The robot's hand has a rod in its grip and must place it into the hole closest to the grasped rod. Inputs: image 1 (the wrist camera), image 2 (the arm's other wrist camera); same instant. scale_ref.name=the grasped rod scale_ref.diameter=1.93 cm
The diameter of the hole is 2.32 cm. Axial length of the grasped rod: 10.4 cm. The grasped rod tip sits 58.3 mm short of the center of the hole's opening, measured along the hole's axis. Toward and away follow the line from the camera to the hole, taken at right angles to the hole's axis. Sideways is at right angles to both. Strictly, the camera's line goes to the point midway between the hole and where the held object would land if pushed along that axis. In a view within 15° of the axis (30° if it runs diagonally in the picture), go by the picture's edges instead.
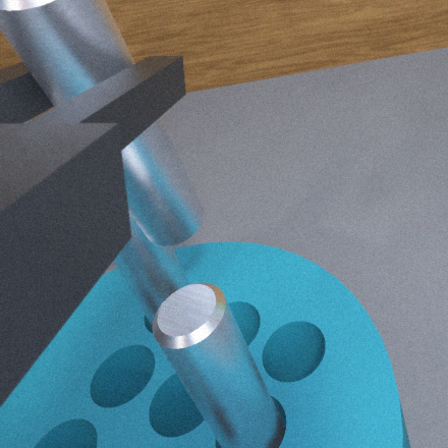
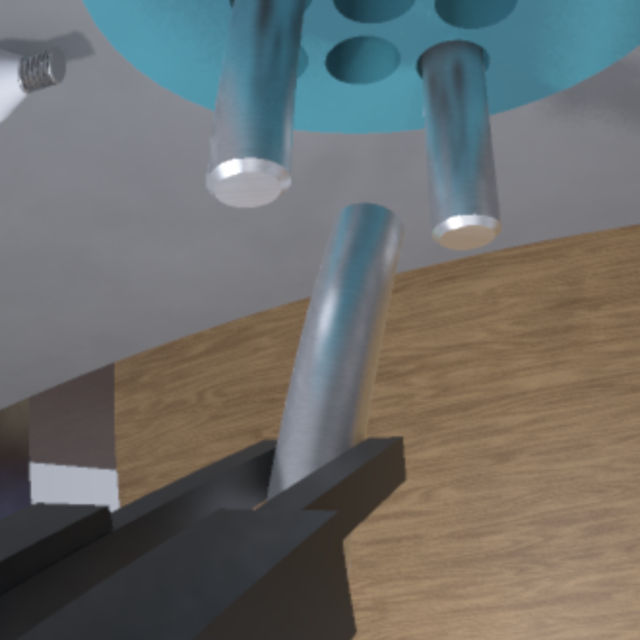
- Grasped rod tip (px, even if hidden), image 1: x=175, y=220
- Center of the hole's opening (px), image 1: x=230, y=328
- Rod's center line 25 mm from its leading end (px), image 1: x=152, y=181
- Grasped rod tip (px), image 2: x=370, y=222
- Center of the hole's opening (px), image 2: x=362, y=61
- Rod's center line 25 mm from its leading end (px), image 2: x=351, y=297
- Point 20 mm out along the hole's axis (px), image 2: x=361, y=110
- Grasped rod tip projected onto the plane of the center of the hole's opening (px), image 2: x=369, y=61
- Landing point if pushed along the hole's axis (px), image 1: x=226, y=326
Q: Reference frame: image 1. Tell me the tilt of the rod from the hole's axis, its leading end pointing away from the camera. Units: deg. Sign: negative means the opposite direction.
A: +19.4
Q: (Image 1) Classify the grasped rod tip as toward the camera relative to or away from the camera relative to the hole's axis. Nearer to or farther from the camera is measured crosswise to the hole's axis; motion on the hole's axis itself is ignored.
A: Away
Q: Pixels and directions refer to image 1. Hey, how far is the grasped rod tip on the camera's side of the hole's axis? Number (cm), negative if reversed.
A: -0.2
